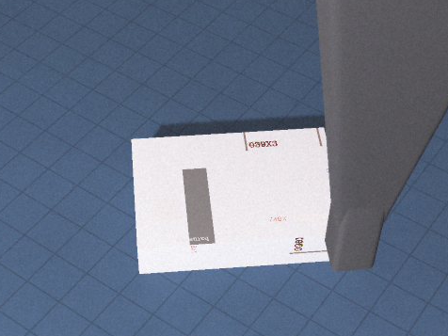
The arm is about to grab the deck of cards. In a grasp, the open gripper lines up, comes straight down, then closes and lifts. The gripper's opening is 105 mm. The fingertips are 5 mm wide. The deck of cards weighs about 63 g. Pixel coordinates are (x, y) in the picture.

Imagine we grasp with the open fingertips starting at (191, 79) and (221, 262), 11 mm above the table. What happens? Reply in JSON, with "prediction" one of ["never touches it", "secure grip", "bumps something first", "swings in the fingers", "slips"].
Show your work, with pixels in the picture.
Way in: clear.
The fingers overlap it by 5 mm from their tips.
Width at the pads: 58 mm
Once gripped, the pads press on it about 5° from head-on.
Weight: about 63 g
Center of mass: (235, 197), 11 mm horizontally from the middle of where it's gripped
The pads can hold that.
Answer: {"prediction": "secure grip"}
